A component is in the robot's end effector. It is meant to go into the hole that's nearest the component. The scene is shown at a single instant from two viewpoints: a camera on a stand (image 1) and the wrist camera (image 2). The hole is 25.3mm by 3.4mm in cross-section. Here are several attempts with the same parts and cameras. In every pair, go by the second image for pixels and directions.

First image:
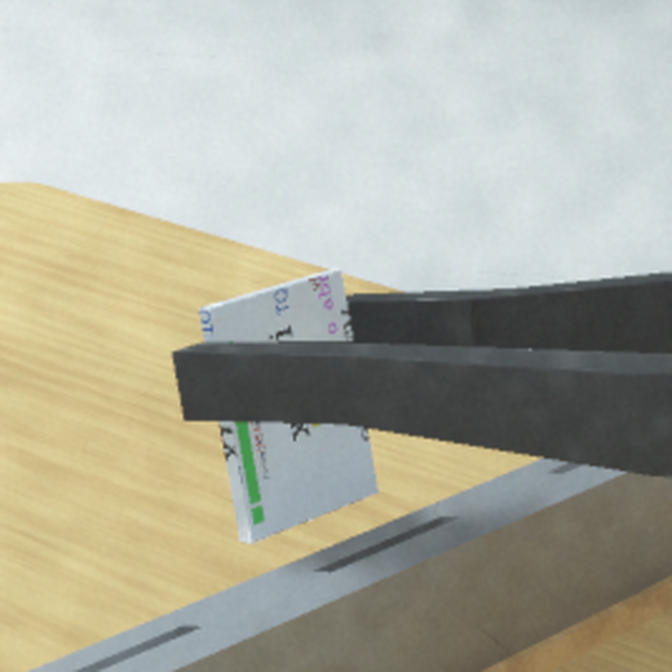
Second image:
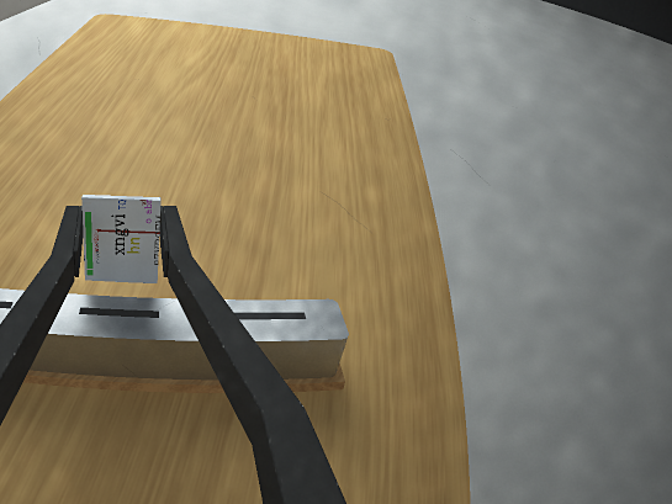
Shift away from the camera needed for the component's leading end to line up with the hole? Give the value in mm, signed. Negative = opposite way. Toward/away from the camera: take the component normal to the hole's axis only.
-12.7
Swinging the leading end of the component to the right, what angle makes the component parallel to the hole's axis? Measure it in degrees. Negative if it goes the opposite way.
0
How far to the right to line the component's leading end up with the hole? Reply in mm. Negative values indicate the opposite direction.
-0.7
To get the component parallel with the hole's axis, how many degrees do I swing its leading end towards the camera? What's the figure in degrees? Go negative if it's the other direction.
0
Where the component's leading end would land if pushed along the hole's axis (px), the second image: (121, 288)

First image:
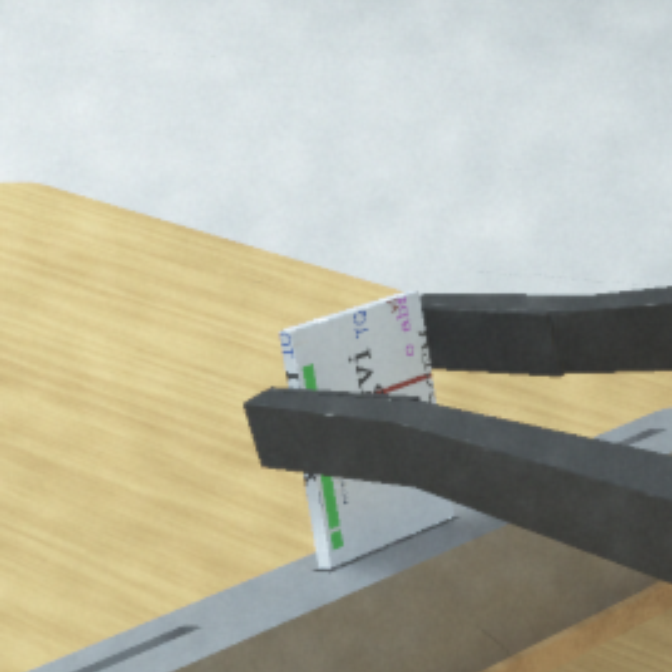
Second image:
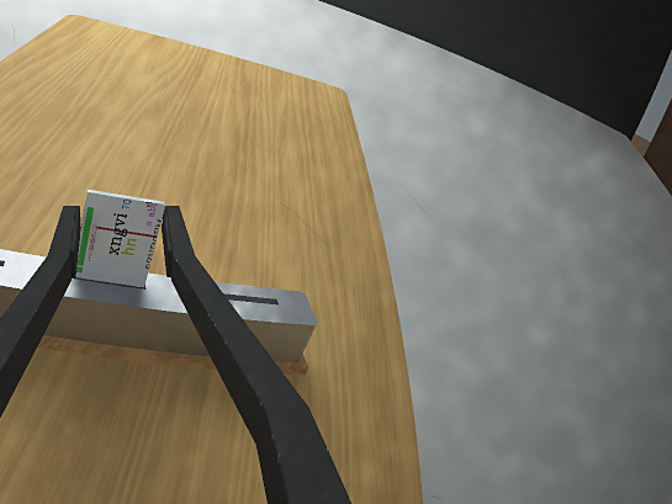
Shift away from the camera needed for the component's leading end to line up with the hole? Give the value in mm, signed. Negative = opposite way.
0.1
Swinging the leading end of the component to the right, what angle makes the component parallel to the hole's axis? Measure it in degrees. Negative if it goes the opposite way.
0
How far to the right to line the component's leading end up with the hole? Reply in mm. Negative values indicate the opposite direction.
-0.1
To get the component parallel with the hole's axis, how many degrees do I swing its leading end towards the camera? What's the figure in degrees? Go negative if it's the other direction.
0
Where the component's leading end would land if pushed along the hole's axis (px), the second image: (108, 281)
